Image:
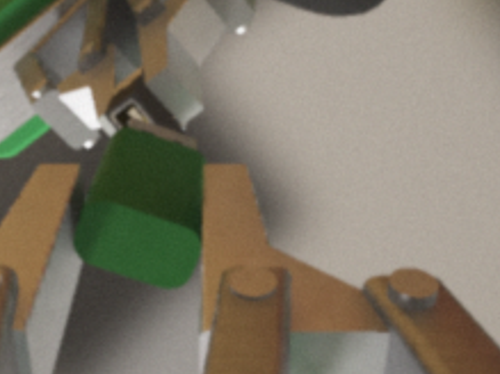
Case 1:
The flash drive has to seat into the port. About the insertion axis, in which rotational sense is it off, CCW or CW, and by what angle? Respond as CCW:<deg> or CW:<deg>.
CCW:33
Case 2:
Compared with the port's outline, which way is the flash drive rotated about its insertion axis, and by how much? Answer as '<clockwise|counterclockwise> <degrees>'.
counterclockwise 33
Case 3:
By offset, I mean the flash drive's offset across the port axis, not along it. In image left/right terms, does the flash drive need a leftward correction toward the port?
Yes
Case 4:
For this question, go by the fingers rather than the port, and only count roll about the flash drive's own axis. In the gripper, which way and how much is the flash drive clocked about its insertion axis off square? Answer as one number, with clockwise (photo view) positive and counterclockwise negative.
20°
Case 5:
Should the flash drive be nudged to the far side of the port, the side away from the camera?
Yes
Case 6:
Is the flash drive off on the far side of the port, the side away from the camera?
No
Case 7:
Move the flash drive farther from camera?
Yes
